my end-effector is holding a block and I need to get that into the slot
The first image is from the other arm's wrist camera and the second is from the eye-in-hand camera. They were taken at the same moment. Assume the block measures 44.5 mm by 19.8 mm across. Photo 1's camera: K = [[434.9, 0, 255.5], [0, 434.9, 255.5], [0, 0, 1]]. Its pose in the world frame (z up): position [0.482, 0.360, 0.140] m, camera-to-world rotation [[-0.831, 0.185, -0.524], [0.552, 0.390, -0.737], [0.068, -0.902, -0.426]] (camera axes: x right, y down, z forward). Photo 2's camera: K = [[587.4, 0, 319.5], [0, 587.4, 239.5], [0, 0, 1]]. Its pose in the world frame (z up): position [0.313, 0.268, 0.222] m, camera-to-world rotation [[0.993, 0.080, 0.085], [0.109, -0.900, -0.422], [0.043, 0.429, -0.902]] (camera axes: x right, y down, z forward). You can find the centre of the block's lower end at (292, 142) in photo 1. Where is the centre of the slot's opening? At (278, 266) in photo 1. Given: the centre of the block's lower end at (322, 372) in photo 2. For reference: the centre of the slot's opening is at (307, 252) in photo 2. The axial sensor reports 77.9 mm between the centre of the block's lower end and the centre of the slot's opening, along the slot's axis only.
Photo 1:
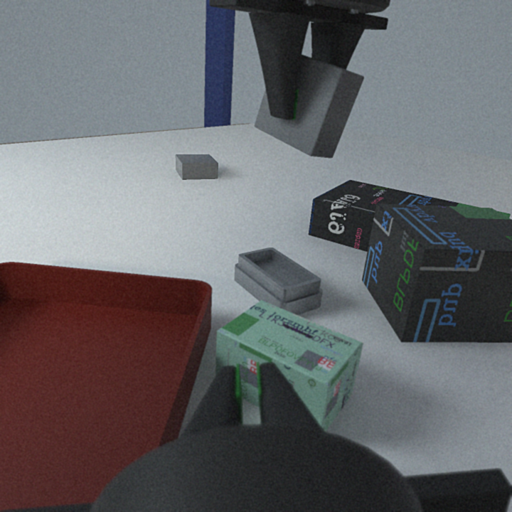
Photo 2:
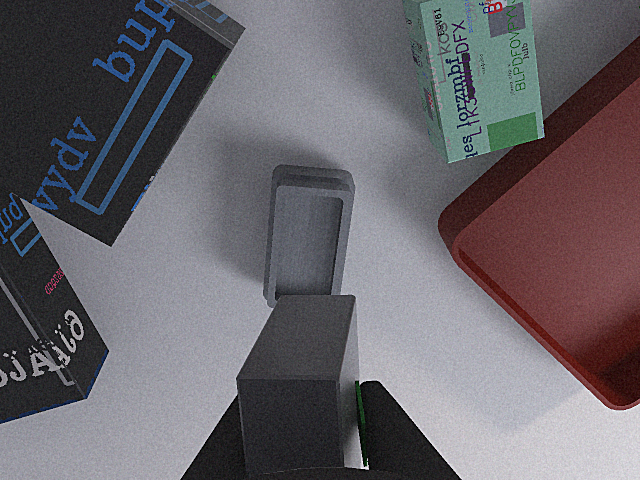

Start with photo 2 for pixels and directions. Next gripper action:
Tilt the block's rear end 10 deg to the right and 10 deg away from the viewer, pivoting on its leading end. Twist it 10 deg clockwise, as seen from its rear end. Move the block 2 mm to the left and 3 mm away from the viewer. Then push it straight in.
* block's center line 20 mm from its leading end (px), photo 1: (305, 105)
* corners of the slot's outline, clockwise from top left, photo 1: (243, 255), (271, 249), (316, 278), (286, 286)
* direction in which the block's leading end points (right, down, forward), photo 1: [-0.30, 0.86, 0.42]
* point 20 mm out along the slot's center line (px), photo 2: (309, 277)
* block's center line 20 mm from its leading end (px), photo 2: (311, 414)
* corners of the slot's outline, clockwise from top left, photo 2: (284, 192), (344, 198), (329, 305), (274, 302)
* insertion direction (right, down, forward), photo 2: [-0.04, -0.43, 0.90]
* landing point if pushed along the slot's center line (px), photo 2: (312, 244)
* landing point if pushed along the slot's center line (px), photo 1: (279, 269)
